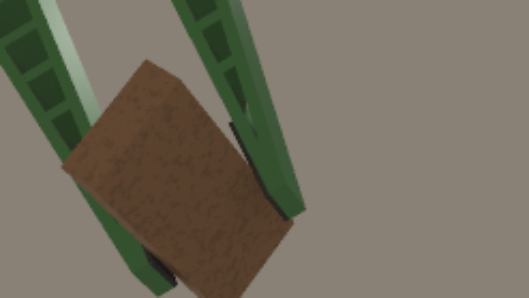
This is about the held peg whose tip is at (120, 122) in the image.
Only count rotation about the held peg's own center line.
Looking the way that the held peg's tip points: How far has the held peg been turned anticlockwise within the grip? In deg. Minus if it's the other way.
-27

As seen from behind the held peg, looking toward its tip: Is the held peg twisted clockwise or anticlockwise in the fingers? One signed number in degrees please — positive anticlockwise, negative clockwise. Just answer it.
-27
